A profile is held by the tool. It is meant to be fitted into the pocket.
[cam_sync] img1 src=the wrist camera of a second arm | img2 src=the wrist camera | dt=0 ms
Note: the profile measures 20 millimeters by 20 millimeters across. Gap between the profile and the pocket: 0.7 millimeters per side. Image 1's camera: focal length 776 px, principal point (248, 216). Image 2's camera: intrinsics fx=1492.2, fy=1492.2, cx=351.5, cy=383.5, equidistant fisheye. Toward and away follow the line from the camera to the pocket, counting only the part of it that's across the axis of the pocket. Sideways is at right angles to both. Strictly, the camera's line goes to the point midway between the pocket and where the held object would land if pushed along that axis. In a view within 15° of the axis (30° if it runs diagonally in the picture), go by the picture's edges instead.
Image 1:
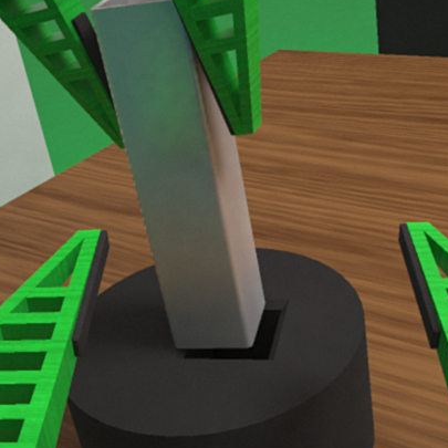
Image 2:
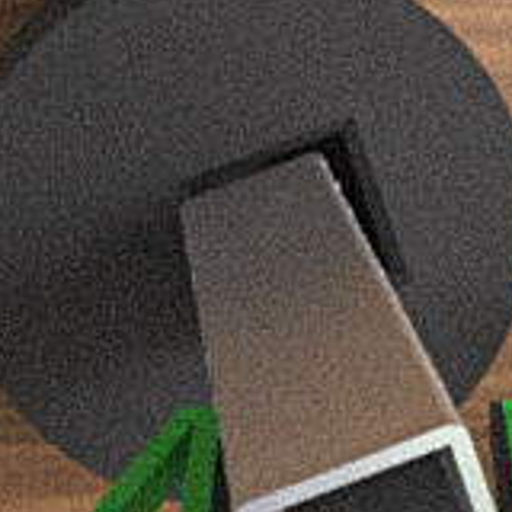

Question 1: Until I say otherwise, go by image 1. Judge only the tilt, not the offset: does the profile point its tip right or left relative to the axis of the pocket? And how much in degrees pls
right, 1 deg
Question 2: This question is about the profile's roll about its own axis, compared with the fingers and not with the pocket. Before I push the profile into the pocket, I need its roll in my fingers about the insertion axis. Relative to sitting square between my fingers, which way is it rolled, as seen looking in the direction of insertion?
Counterclockwise
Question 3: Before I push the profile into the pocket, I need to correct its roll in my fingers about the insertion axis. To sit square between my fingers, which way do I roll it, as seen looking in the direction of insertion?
Clockwise
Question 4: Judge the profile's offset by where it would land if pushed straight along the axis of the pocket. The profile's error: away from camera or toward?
Away from the camera.
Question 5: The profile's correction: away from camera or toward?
Toward the camera.
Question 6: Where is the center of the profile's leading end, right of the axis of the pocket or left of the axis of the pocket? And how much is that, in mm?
left, 2.8 mm
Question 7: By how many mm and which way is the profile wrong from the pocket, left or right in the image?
2.8 mm left
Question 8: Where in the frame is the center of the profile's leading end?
(221, 323)
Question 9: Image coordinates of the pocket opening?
(232, 327)
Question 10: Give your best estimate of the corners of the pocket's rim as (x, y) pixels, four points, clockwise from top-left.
(202, 303), (280, 303), (266, 354), (181, 353)
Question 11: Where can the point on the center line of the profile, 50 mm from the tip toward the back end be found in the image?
(182, 143)
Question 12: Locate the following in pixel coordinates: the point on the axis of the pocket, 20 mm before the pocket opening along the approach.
(220, 260)
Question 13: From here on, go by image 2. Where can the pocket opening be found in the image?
(295, 234)
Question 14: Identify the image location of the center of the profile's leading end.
(274, 243)
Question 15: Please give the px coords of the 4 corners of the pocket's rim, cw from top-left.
(192, 192), (343, 133), (394, 275), (248, 332)
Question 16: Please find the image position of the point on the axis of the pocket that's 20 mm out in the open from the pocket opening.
(318, 283)
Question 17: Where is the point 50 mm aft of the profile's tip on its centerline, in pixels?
(327, 396)
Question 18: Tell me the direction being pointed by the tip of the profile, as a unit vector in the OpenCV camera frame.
[-0.16, -0.40, 0.90]
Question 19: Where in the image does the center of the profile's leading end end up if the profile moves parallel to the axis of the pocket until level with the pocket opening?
(273, 241)
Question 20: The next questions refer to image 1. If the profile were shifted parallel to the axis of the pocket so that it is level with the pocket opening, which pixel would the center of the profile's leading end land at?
(221, 327)
